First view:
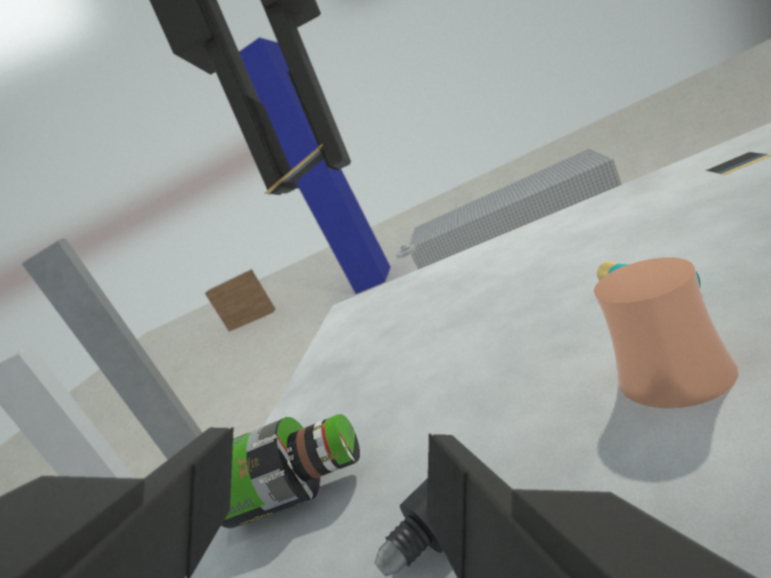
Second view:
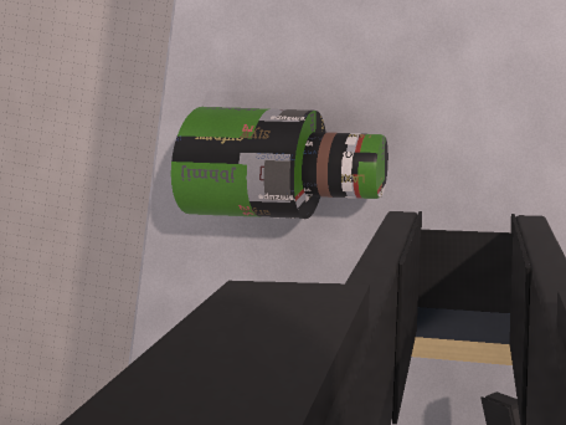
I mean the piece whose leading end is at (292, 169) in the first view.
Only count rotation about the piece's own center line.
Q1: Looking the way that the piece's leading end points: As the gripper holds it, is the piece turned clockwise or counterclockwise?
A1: Clockwise

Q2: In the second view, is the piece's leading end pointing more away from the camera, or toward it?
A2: Away

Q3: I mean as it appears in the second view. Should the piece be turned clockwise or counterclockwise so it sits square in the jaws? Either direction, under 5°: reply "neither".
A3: Counterclockwise
